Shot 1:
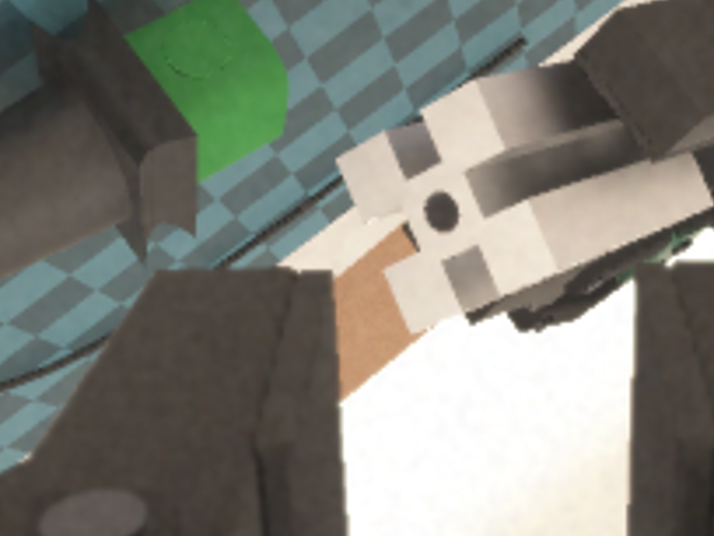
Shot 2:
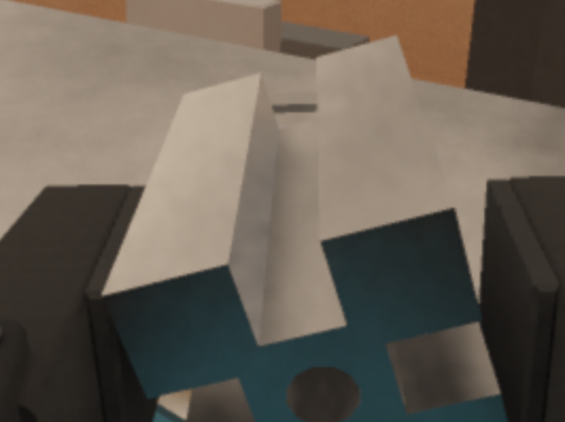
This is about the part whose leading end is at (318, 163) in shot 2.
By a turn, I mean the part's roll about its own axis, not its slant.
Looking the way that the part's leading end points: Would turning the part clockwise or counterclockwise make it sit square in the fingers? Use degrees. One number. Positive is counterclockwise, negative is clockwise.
-14.7

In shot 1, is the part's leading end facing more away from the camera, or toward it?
toward

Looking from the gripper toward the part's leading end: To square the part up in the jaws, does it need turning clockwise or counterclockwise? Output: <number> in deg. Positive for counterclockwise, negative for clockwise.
-14.7

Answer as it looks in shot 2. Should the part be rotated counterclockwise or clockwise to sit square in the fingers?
clockwise
